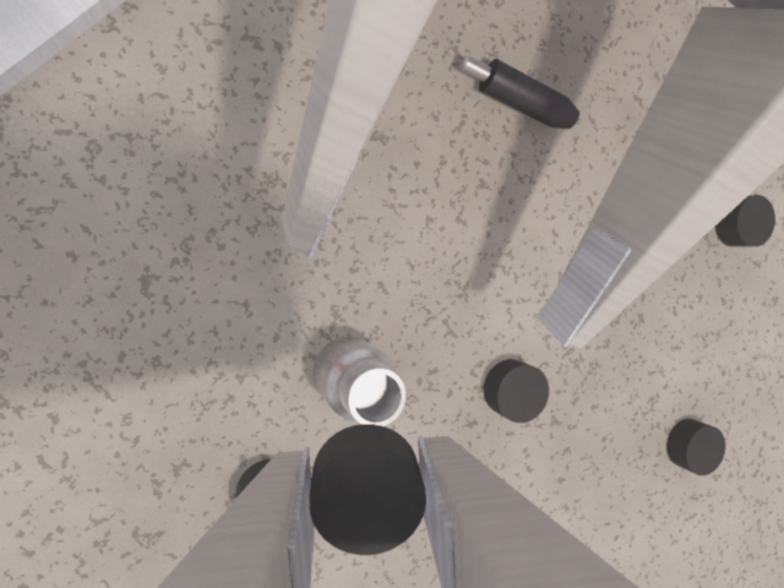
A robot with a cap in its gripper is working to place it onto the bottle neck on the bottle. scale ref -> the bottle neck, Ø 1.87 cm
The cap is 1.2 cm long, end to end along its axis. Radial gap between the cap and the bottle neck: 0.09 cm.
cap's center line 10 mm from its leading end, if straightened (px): (380, 493)
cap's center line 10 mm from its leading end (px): (367, 497)
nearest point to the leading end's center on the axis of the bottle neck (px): (438, 452)
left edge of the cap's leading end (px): (312, 474)
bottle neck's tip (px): (377, 398)
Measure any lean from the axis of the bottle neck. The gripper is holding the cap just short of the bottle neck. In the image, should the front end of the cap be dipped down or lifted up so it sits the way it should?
down
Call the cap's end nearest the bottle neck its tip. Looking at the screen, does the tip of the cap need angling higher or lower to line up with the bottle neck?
Lower
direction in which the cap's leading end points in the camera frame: [-0.09, -0.17, 0.98]
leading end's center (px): (365, 473)
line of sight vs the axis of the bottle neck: 23.8°
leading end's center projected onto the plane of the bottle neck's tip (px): (322, 412)
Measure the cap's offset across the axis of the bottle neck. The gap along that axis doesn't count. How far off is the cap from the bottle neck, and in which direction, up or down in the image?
2.5 mm down
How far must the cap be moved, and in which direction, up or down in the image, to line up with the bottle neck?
2.5 mm up
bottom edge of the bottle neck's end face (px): (378, 428)
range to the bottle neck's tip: 17.1 cm
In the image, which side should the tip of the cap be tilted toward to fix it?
Left
